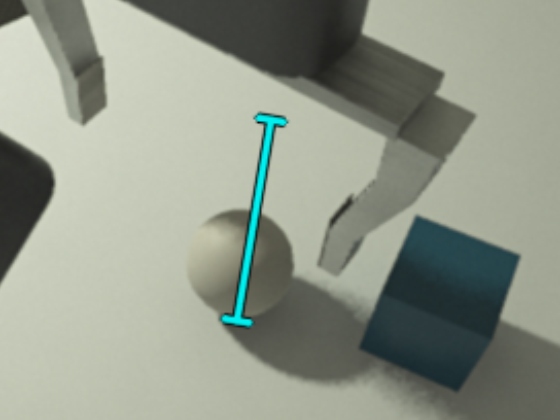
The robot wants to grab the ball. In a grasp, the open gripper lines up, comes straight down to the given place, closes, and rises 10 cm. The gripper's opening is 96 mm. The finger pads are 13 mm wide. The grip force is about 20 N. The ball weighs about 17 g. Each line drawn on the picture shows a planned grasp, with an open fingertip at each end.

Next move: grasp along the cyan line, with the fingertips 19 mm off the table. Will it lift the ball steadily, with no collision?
Yes.
